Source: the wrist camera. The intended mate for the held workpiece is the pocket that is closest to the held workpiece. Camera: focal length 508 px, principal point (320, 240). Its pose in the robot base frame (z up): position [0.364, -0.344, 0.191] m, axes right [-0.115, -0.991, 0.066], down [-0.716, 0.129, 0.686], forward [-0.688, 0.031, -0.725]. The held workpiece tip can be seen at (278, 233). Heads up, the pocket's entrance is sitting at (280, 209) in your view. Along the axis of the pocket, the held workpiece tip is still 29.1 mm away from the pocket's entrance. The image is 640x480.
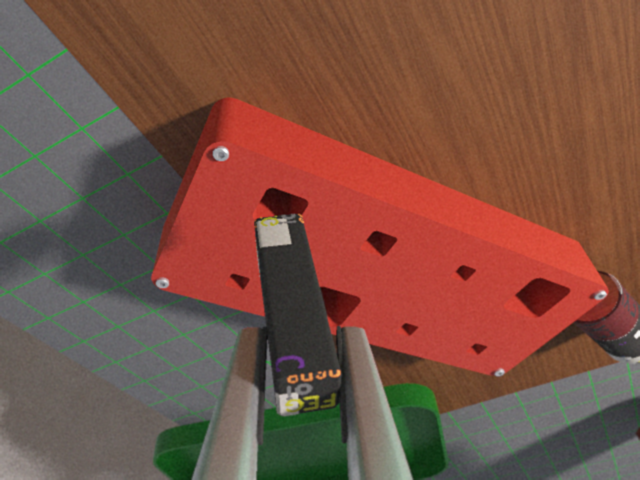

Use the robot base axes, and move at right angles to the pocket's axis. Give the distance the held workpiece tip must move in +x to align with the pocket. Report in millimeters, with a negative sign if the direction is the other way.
-13.9
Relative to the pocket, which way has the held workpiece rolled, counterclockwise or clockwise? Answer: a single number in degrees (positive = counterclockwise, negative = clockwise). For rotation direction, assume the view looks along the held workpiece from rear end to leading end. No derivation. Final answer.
+26
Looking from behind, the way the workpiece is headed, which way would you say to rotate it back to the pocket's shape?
Clockwise.
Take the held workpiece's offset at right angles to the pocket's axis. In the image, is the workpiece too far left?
Yes
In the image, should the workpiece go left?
No
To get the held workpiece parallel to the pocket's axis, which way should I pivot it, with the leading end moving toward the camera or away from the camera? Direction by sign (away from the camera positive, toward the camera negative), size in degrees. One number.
-3
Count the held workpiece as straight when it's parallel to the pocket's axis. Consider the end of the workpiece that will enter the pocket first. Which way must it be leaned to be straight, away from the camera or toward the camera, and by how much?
Toward the camera, 3°
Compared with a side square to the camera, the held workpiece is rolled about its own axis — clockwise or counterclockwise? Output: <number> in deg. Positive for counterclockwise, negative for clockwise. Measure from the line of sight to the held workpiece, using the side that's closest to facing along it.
-6
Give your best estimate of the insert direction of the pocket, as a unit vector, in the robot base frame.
[0.00, 0.00, -1.00]
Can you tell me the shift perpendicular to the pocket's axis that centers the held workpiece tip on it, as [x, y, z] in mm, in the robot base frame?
[-13.9, 1.5, 0.0]
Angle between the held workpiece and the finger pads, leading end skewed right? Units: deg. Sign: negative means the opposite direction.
-8
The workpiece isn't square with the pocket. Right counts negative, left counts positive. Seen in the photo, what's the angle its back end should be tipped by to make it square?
6°
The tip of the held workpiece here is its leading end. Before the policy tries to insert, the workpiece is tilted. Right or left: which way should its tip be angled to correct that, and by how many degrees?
Right, 6 degrees
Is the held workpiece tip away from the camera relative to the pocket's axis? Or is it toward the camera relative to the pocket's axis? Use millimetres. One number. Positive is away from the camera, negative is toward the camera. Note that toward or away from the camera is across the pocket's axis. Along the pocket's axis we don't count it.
-13.9
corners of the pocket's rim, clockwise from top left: (268, 185), (311, 200), (291, 232), (250, 218)
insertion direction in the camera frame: [-0.07, -0.69, 0.72]
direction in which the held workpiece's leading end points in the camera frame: [-0.18, -0.64, 0.75]
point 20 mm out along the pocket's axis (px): (280, 243)
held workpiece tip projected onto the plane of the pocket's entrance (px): (278, 182)
